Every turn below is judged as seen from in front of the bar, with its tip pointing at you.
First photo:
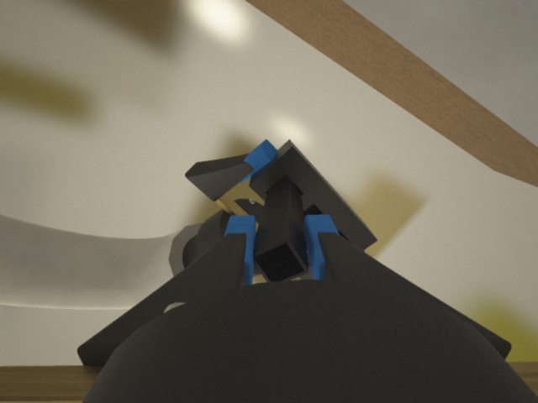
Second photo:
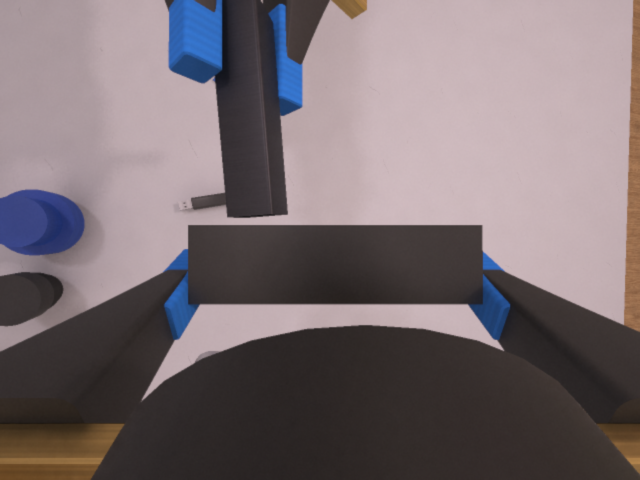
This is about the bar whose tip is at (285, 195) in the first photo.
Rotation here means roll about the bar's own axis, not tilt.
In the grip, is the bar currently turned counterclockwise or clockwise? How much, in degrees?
clockwise, 31°
